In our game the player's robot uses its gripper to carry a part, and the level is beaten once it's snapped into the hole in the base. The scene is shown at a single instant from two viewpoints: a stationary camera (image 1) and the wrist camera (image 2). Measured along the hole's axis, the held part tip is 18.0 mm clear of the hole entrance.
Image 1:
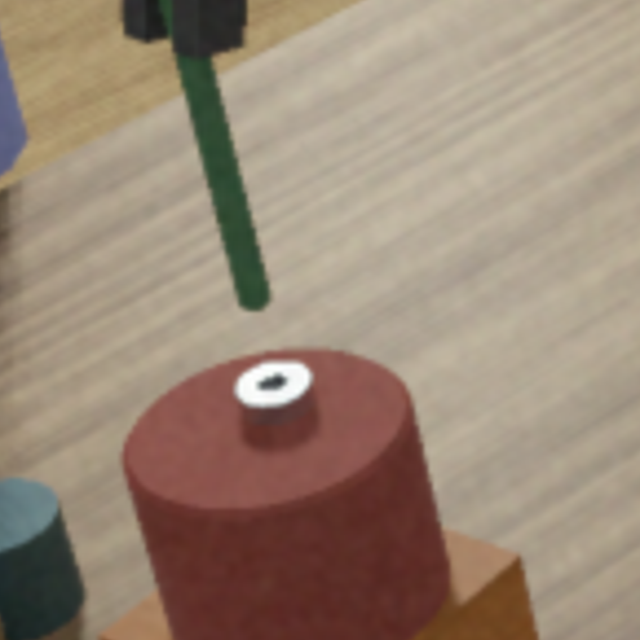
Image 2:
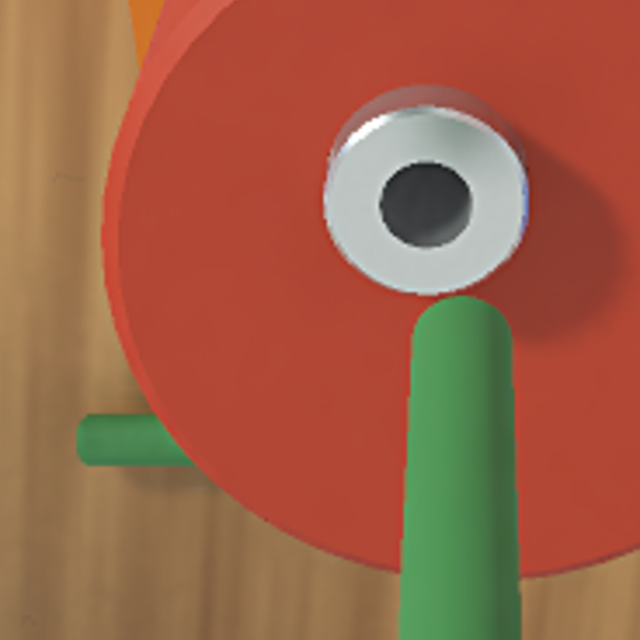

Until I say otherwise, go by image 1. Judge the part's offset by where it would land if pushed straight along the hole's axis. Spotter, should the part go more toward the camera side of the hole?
No
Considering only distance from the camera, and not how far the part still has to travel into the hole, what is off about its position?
It is too close to the camera
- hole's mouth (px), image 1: (273, 383)
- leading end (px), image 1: (256, 305)
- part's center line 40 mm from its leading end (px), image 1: (206, 108)
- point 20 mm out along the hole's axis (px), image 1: (249, 289)
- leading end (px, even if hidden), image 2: (462, 334)
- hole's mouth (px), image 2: (426, 205)
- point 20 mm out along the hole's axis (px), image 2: (421, 333)
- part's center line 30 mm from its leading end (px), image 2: (460, 591)
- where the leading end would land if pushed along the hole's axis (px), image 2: (463, 219)
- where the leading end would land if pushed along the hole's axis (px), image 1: (278, 389)
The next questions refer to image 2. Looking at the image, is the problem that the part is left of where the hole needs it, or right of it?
It's right of it.
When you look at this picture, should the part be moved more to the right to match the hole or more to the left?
left
